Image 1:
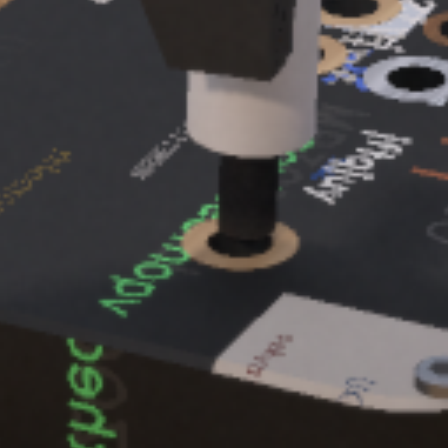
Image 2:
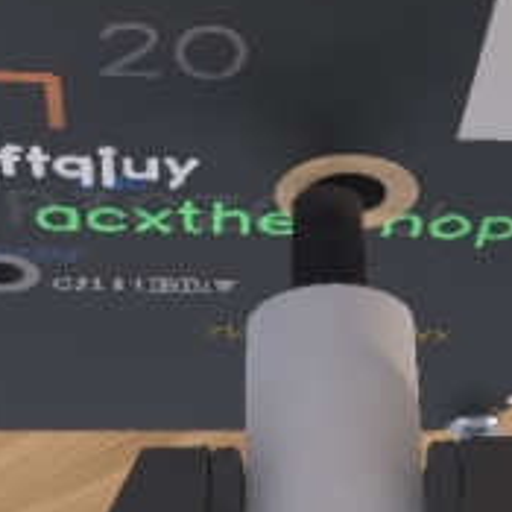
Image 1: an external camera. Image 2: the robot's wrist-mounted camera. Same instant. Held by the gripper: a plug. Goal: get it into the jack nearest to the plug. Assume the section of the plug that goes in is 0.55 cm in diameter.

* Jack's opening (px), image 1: (240, 242)
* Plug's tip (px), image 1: (246, 233)
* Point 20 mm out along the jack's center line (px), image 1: (241, 47)
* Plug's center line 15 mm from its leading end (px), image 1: (252, 89)
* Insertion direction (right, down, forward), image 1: [-0.02, 0.90, 0.44]
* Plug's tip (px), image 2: (326, 196)
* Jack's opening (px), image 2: (346, 193)
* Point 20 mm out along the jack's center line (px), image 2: (355, 447)
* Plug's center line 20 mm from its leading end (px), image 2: (333, 447)
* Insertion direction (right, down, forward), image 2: [-0.04, -0.78, 0.63]
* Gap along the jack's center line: 0 mm
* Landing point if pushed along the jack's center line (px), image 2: (326, 194)
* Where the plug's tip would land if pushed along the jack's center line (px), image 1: (246, 235)

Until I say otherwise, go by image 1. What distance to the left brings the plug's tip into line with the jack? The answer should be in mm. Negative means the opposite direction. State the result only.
1

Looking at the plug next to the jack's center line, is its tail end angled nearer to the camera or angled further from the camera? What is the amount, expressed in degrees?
Nearer, 1°

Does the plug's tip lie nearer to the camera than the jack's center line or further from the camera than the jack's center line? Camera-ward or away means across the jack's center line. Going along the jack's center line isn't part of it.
Further

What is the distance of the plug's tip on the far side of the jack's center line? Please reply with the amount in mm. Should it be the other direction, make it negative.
1

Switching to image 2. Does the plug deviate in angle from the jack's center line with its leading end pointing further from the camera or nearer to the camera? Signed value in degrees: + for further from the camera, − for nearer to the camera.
2

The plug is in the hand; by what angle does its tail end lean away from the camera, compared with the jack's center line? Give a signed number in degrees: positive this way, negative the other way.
-2
